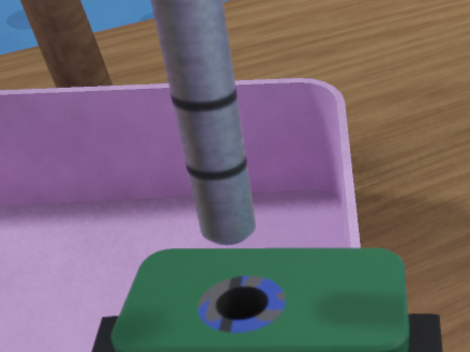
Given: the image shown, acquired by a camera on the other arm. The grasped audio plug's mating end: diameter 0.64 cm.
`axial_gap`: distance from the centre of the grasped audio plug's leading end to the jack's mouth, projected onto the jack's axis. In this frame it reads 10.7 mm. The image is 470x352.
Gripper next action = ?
It's lined up and straight, so guide it straight in.
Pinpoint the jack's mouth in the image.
(242, 303)
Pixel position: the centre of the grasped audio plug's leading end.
(229, 234)
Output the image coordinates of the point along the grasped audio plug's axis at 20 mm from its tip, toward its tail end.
(198, 63)
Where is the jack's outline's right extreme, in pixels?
(268, 298)
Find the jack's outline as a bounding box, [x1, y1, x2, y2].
[215, 286, 268, 320]
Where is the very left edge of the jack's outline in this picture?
(215, 307)
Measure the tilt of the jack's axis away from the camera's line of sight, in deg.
50°
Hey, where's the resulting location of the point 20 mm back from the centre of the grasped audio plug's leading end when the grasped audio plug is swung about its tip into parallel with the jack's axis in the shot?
(198, 63)
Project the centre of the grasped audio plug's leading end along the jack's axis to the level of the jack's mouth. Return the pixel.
(242, 302)
